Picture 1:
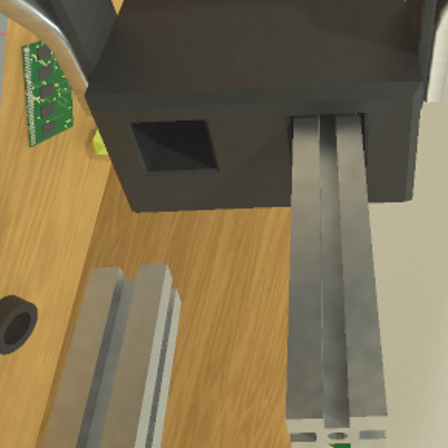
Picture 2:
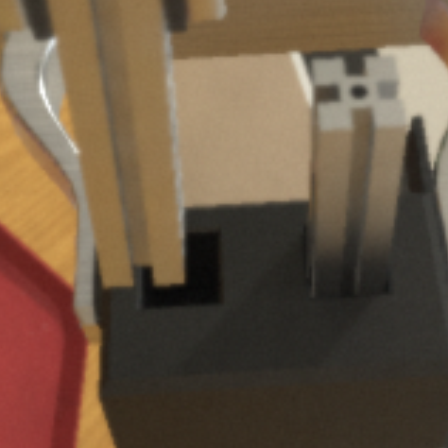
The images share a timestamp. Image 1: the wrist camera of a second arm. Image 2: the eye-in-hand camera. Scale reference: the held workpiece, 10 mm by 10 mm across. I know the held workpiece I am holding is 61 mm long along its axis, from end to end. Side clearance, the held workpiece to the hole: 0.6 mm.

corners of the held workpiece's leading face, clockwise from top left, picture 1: (91, 268), (166, 263), (181, 302), (112, 307)
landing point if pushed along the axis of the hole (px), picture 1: (163, 178)
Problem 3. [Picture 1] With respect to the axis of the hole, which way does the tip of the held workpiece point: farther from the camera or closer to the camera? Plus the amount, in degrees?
farther, 2°
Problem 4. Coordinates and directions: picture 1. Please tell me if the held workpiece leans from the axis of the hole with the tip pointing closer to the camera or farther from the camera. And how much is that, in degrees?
farther, 2°
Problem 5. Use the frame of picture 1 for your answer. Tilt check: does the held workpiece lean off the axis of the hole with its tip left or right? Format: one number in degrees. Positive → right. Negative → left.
-1
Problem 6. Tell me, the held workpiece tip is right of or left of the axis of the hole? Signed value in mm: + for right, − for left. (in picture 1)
-0.6
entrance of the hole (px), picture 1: (174, 149)
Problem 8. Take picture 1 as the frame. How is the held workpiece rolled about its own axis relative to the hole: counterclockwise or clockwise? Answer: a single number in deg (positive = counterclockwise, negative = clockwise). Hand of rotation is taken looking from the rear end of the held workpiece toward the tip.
0
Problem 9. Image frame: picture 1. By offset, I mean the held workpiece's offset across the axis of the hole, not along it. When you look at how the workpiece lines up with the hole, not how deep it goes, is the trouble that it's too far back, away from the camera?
Yes
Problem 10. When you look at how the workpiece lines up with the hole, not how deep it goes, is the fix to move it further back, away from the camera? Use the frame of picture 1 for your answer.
No
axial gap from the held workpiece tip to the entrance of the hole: 19.1 mm
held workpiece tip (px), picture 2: (144, 248)
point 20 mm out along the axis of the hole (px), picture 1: (148, 264)
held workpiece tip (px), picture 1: (138, 286)
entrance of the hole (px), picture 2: (180, 267)
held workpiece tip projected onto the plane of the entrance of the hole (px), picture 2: (157, 314)
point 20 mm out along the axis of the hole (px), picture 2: (168, 195)
